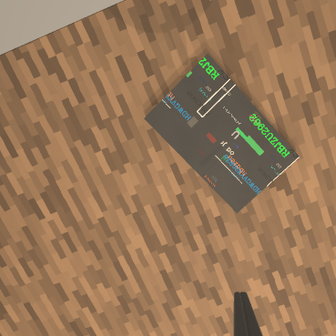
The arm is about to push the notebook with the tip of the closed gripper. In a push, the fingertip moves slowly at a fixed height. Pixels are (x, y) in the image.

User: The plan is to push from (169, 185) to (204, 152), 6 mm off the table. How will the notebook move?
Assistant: It slides along with almost no turn.
